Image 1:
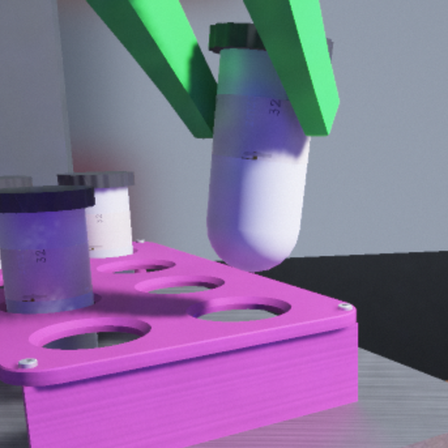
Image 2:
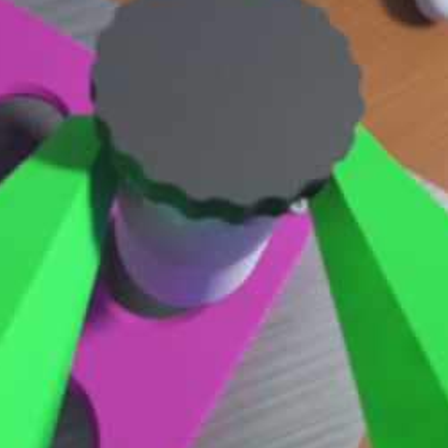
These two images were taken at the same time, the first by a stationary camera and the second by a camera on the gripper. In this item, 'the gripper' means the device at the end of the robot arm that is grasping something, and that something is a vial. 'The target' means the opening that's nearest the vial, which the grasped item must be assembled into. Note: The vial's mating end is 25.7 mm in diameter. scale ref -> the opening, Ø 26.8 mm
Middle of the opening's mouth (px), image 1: (239, 308)
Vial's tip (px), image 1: (248, 270)
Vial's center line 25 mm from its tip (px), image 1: (257, 179)
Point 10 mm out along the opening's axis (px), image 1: (237, 274)
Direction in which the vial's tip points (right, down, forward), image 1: [-0.11, 0.97, 0.24]
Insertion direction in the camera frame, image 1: [0.02, 0.97, 0.25]
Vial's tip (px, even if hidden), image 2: (183, 250)
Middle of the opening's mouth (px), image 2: (159, 248)
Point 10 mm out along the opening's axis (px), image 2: (155, 234)
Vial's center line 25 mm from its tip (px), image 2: (196, 198)
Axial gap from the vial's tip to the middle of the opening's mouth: 12 mm
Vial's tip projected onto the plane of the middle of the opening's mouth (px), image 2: (185, 266)
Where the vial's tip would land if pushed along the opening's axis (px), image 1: (250, 312)
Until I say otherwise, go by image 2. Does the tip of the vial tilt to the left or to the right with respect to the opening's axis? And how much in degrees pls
Left, 7°
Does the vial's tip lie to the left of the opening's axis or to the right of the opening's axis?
Right
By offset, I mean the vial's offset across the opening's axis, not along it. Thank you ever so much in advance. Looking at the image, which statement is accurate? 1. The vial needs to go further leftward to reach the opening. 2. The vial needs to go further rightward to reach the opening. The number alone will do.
1
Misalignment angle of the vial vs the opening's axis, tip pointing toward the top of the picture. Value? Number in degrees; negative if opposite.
-4
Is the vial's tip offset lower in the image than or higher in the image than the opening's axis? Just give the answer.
Lower
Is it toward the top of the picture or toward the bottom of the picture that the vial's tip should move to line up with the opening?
Up
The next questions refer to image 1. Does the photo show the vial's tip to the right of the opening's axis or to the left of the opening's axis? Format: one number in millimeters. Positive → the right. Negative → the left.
3
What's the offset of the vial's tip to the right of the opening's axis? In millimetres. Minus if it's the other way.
3
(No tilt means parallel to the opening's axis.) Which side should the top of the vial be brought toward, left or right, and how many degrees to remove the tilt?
Left, 8°
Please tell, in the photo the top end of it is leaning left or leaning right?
right
